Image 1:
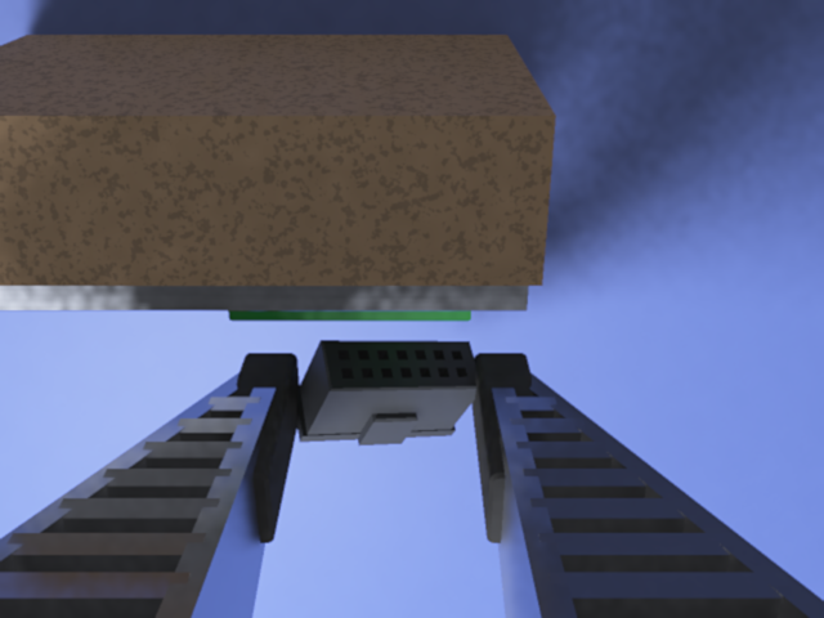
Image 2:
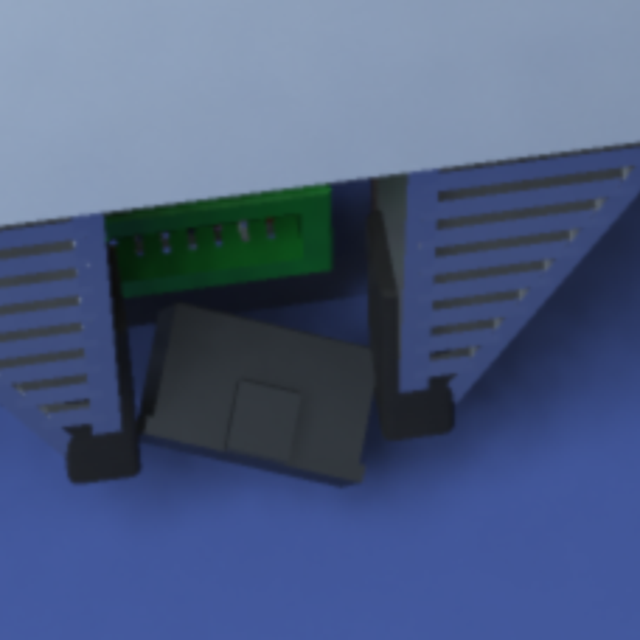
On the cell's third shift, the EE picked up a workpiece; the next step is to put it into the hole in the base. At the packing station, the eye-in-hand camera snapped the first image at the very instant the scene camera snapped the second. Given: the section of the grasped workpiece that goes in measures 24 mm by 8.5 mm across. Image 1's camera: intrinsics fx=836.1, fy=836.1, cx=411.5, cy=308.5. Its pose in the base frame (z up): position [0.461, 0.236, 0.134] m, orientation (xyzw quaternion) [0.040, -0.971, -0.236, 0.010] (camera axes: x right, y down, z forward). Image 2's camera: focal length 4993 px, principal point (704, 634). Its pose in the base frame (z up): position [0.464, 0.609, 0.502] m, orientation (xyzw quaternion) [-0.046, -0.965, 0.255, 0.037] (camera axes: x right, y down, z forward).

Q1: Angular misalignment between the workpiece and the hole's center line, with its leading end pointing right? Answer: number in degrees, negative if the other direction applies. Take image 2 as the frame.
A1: 21
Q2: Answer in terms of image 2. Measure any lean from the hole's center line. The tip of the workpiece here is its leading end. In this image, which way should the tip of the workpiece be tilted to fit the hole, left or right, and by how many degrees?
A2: Left, 21 degrees
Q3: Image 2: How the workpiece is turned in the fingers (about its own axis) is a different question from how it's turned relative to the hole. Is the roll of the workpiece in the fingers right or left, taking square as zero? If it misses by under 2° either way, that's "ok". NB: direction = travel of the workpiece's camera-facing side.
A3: right
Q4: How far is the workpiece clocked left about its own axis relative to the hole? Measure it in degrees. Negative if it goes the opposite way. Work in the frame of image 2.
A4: -17
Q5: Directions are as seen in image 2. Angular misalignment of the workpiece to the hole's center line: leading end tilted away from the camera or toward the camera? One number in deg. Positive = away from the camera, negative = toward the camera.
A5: -24
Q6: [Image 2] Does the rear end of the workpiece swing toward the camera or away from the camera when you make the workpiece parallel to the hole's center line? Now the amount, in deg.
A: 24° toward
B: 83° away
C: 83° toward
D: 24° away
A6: A
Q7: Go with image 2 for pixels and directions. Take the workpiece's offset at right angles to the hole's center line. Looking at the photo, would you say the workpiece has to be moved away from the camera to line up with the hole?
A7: No
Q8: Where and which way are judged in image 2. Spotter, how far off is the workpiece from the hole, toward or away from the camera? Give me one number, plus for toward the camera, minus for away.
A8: -1.0 mm
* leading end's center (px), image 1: (404, 363)
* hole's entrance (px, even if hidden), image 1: (353, 295)
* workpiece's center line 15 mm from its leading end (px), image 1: (373, 412)
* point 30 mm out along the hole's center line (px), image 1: (360, 467)
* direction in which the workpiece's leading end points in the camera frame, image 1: [0.33, -0.57, -0.75]
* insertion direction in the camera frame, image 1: [0.00, -0.89, -0.46]
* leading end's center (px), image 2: (270, 328)
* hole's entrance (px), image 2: (194, 250)
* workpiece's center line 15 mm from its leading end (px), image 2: (244, 458)
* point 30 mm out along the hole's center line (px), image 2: (232, 472)
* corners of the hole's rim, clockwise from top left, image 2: (83, 241), (301, 212), (303, 258), (88, 287)
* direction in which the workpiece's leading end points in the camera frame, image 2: [0.18, -0.98, 0.10]
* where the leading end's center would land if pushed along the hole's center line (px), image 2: (255, 245)
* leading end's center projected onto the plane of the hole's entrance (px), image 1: (403, 293)
